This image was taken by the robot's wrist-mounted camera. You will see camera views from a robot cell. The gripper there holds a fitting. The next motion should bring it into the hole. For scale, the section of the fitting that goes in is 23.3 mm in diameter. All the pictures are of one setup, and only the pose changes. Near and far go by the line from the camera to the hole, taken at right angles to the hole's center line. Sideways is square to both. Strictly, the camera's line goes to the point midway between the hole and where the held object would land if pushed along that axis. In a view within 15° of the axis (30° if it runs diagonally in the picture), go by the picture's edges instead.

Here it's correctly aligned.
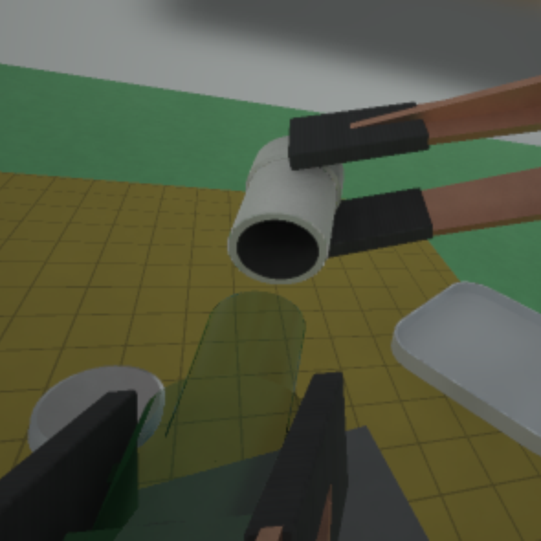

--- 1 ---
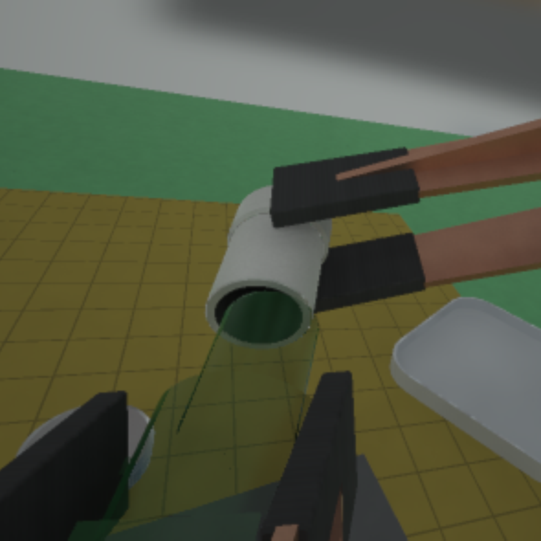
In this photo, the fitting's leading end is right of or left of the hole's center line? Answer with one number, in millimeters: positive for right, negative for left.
4
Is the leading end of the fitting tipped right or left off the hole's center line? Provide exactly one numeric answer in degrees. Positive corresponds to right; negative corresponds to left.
3
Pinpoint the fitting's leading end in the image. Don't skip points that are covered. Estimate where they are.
[272, 323]

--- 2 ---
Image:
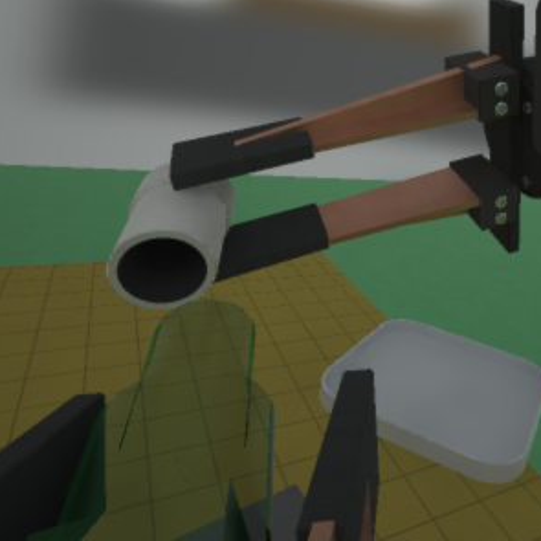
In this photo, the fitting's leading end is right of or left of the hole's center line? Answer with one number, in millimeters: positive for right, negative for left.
15
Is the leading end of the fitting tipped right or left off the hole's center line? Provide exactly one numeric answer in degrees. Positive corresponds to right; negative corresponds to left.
0
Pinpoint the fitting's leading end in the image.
[206, 334]

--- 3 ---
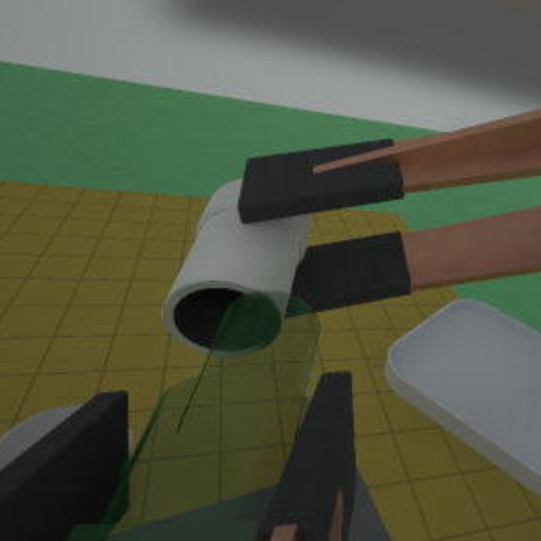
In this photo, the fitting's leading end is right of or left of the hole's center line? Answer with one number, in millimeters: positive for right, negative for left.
12
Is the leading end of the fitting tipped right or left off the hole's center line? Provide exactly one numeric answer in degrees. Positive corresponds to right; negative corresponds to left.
3
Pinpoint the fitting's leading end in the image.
[273, 321]

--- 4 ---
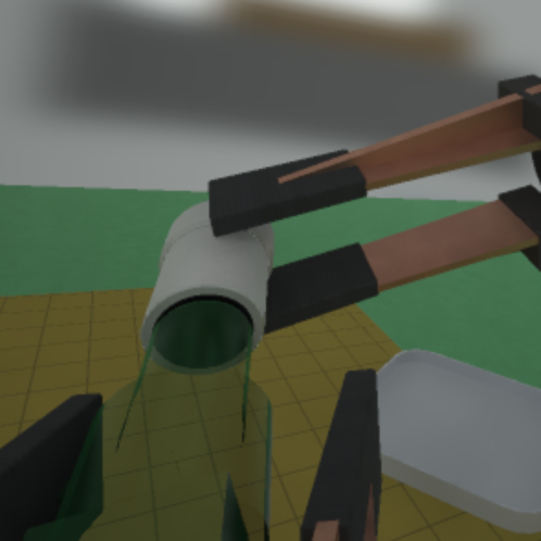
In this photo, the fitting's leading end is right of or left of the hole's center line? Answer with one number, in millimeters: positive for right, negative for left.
0
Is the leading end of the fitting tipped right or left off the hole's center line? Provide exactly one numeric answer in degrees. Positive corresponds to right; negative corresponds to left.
0
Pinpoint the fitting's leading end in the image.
[203, 336]

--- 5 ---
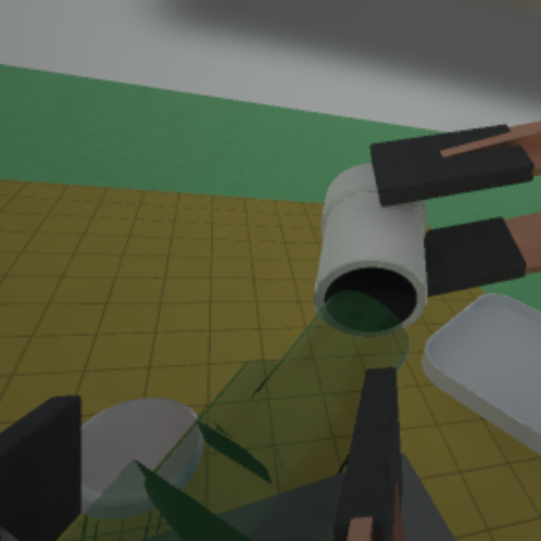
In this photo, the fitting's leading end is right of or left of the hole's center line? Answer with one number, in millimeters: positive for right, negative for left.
0
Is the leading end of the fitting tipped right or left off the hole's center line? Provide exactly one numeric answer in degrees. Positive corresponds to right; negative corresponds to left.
30
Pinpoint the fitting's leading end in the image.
[369, 325]

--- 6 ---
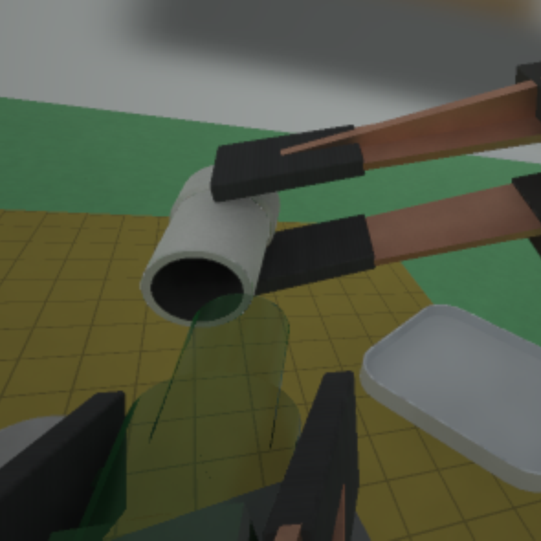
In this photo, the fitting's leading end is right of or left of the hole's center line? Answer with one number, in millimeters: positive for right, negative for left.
13
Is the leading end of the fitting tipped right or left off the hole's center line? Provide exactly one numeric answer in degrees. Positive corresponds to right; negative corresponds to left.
0
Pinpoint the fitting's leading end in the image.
[242, 326]
